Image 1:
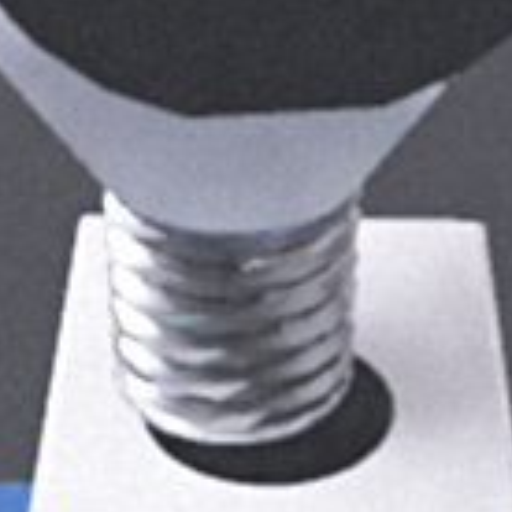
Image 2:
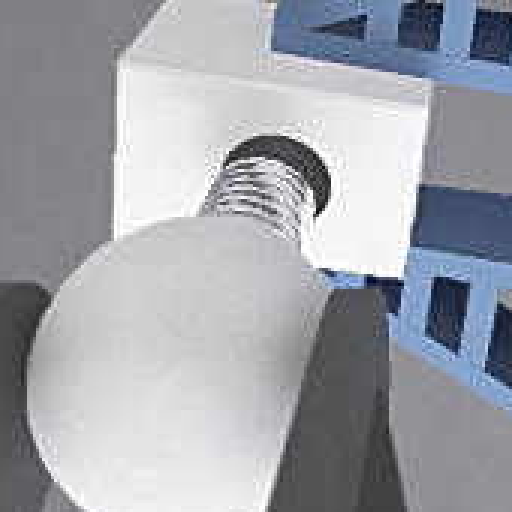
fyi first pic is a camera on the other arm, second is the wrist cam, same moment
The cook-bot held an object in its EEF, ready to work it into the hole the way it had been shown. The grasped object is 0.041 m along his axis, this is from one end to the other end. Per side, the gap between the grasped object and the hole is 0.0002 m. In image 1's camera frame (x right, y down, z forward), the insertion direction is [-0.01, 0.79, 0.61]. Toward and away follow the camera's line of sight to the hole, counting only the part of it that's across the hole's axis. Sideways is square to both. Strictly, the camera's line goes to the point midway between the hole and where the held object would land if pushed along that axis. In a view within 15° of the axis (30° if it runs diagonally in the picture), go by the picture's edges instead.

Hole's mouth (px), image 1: [268, 405]
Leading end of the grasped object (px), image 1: [233, 373]
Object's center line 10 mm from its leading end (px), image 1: [232, 198]
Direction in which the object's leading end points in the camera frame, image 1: [-0.01, 0.79, 0.61]
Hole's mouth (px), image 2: [276, 183]
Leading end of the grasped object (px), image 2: [263, 200]
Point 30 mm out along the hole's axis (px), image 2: [203, 365]
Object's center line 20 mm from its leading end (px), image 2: [216, 315]
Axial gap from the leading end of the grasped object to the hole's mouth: 1.1 mm
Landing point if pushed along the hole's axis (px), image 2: [265, 195]
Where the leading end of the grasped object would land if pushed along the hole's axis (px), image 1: [233, 391]

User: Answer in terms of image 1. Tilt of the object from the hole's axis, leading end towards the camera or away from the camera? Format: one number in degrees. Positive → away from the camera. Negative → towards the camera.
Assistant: 0

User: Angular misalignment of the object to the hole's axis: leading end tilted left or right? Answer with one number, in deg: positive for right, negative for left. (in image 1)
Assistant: 0

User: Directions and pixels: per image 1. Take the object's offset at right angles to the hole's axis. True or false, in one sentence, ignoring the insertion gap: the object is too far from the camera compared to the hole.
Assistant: True, it is too far from the camera.

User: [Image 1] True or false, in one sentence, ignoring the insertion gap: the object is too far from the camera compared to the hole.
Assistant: True, it is too far from the camera.

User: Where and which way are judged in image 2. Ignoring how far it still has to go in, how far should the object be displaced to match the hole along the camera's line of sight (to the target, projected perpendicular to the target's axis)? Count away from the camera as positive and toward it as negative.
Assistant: -2.0 mm

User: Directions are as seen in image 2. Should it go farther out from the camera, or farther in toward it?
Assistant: Farther in toward the camera, 2.0 mm.
